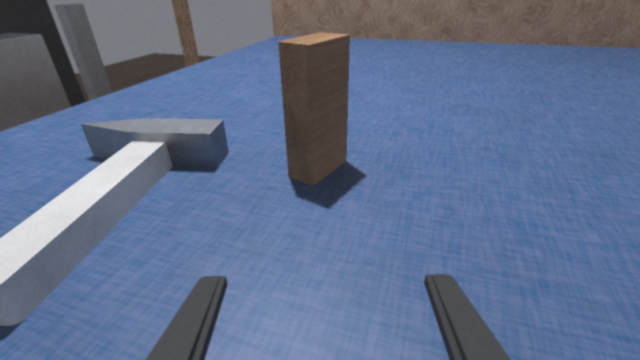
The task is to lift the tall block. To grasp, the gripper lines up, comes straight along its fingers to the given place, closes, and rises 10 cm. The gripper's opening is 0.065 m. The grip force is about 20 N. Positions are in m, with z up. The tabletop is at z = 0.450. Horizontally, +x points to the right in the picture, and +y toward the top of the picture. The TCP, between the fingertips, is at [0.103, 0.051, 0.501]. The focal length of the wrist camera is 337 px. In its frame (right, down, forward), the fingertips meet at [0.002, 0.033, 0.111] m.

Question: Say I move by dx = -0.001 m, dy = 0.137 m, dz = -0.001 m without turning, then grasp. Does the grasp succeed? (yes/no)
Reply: no

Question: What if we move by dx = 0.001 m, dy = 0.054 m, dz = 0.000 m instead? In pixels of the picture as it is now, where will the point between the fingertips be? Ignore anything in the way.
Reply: [326, 190]

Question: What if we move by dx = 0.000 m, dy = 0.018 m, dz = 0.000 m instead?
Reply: [324, 241]

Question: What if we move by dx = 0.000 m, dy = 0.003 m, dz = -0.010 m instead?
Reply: [325, 291]

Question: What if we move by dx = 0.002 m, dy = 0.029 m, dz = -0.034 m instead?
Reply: [328, 283]

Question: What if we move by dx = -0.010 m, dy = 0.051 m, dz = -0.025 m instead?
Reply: [303, 235]

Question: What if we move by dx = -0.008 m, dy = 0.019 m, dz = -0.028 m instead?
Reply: [305, 290]

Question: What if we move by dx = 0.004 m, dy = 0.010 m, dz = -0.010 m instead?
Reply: [337, 277]
